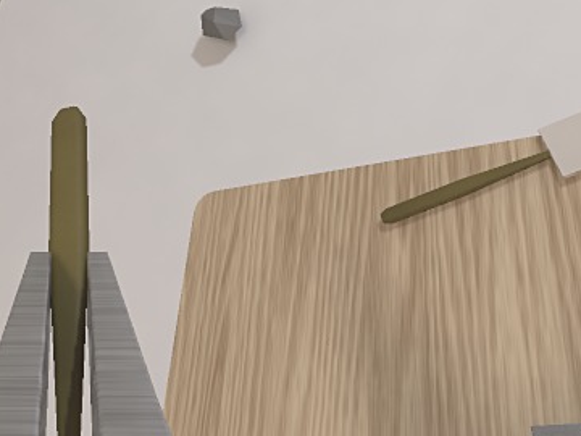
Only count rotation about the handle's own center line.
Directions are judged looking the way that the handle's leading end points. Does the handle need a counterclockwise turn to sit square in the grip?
No

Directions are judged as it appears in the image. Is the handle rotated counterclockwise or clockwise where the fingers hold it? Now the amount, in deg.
18° counterclockwise
